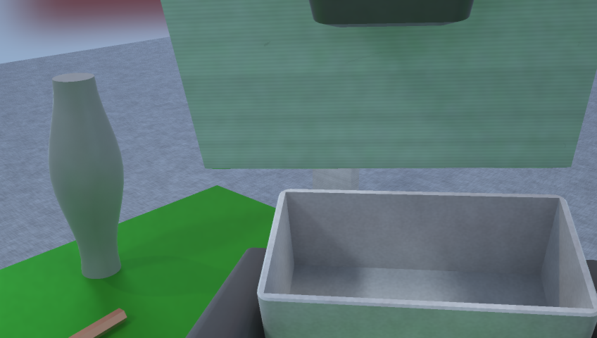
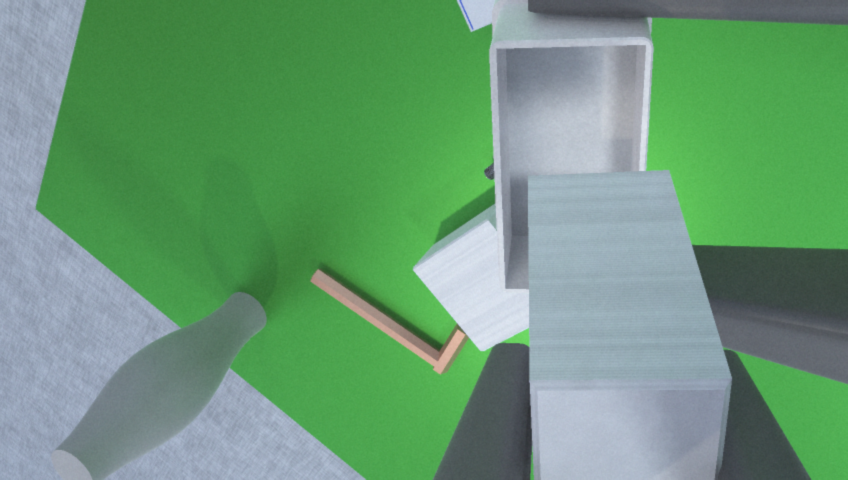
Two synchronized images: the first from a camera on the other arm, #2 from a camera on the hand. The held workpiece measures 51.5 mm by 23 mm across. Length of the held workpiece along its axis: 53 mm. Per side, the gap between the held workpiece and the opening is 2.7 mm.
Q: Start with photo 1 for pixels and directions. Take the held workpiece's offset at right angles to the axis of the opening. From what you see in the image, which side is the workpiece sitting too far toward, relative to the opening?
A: The left
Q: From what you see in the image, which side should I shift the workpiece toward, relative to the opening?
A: The right
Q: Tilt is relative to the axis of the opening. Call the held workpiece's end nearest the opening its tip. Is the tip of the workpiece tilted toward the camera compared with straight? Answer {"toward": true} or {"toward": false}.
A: {"toward": false}
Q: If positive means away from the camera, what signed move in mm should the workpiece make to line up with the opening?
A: +5.4 mm
